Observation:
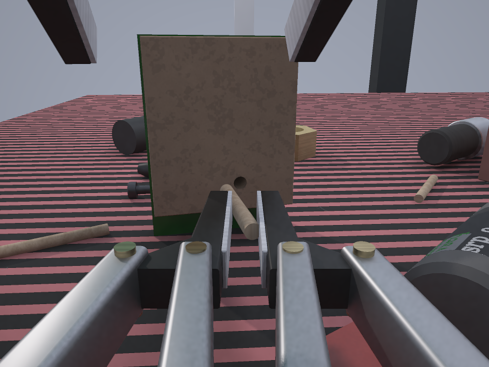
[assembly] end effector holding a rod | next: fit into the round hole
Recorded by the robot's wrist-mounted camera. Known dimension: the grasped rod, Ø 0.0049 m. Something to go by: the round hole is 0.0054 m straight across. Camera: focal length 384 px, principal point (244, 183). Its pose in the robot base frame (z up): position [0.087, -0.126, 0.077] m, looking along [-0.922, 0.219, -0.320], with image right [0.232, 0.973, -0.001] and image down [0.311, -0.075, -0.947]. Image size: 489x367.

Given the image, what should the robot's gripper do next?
Tilt the rod's rear end 4 degrees toward the bottom of the picture, pivoting on its tip. Shift the rod 7 mm to the right and 1 mm toward the top of the picture. Then push it straight in.
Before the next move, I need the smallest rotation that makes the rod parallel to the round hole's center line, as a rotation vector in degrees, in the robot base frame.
[0, 4, 1]
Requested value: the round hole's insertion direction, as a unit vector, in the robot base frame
[-1.00, 0.00, 0.00]
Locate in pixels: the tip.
(226, 190)
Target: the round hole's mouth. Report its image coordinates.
(240, 182)
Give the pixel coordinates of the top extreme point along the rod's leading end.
(226, 184)
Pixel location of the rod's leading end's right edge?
(232, 189)
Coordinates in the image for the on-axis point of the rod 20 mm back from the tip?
(236, 206)
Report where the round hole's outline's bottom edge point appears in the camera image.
(240, 189)
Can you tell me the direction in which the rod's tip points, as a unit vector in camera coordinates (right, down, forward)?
[-0.21, -0.25, 0.95]
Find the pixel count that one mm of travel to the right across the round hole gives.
2.5
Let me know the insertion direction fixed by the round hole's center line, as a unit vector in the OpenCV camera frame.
[-0.23, -0.31, 0.92]
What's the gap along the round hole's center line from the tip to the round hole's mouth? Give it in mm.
6 mm
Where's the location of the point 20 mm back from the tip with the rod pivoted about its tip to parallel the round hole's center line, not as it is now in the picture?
(237, 210)
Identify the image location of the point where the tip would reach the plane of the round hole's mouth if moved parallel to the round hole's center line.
(223, 185)
